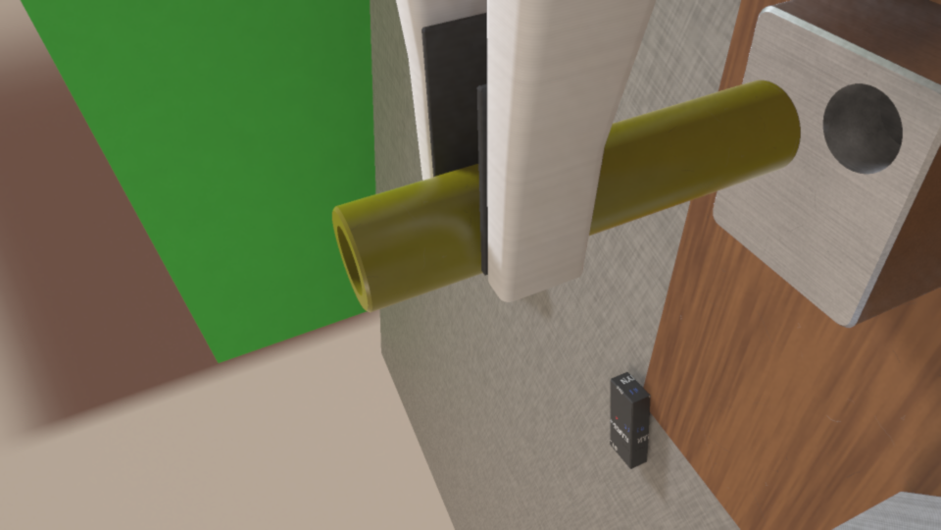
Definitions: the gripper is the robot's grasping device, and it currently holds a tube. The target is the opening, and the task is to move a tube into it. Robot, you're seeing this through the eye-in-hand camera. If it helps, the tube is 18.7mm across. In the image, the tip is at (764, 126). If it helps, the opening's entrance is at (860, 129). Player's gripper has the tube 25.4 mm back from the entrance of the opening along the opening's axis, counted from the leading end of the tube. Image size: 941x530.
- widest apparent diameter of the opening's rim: 92 px
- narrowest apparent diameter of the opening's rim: 78 px
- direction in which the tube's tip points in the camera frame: [0.91, -0.31, 0.28]
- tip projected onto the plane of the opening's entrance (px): (858, 95)
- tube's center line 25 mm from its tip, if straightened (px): (662, 159)
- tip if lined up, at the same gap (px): (768, 161)

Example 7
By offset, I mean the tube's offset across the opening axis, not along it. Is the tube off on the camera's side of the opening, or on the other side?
the camera's side

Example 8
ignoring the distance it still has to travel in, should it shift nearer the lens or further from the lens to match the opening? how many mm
further from the lens, 2.0 mm

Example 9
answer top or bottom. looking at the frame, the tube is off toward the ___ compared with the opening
top
